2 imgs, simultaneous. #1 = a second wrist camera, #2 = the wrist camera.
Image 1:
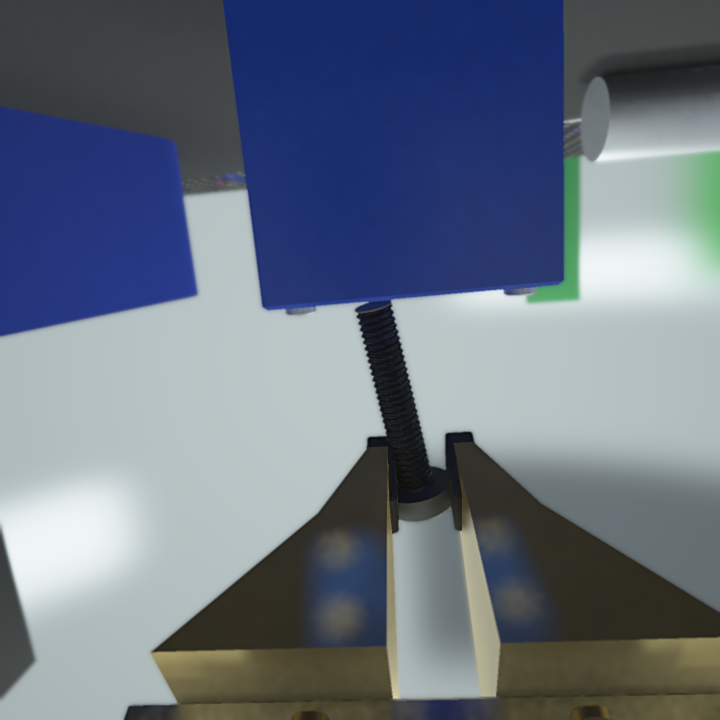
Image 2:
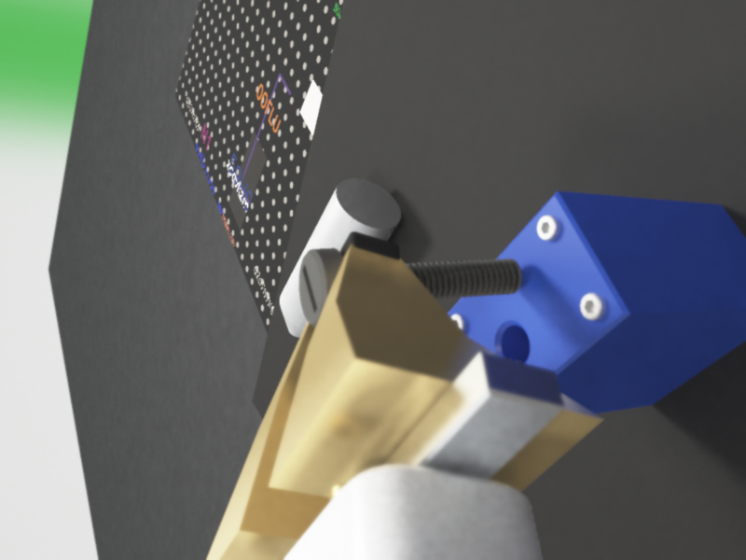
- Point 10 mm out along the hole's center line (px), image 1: [443, 343]
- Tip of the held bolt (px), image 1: [372, 304]
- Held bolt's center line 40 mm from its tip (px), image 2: [339, 286]
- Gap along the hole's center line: 3.1 mm
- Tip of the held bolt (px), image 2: [512, 276]
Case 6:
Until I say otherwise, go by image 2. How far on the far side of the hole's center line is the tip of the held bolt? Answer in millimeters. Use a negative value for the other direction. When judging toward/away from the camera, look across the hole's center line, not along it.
-4.5
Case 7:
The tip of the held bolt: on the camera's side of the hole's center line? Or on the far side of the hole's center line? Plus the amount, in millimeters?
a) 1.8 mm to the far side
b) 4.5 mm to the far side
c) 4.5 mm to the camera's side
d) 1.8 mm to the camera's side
c
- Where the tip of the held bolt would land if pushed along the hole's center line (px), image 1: [371, 288]
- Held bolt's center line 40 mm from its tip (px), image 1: [415, 480]
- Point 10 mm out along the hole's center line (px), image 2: [477, 348]
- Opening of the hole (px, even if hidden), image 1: [440, 288]
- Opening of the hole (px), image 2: [511, 346]
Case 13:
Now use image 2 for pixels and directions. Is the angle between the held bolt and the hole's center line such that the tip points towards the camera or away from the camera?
Towards
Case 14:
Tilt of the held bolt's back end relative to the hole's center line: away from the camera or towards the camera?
Away
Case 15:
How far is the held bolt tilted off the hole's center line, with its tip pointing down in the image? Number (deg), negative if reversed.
-2
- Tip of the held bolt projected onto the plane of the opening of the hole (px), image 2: [522, 276]
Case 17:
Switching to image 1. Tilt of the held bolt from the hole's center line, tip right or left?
Left
